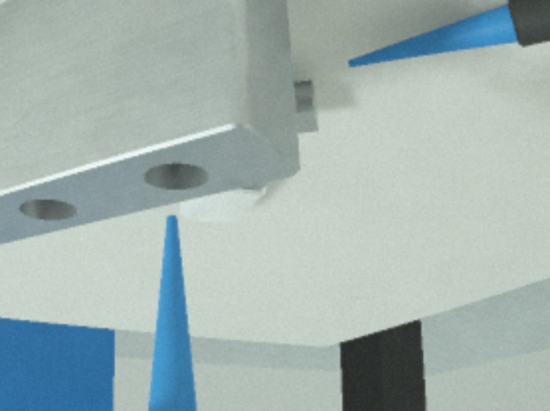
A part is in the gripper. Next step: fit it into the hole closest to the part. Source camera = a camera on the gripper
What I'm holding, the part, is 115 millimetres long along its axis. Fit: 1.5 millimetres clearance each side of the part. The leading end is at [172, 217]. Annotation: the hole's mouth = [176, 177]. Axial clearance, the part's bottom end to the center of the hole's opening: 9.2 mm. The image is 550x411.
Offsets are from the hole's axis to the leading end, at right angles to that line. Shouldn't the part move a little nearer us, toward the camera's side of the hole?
No

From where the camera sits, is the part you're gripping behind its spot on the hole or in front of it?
In front

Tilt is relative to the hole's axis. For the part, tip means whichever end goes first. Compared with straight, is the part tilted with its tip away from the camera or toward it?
It's tilted with its tip away from the camera.

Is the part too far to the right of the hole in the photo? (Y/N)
N

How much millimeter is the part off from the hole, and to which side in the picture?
0.8 mm to the left
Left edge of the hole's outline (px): [143, 177]
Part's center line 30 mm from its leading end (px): [172, 378]
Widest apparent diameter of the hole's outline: 66 px
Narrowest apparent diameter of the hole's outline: 26 px
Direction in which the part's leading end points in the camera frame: [0.00, -0.93, 0.37]
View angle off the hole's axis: 67 degrees
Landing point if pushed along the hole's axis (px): [172, 171]
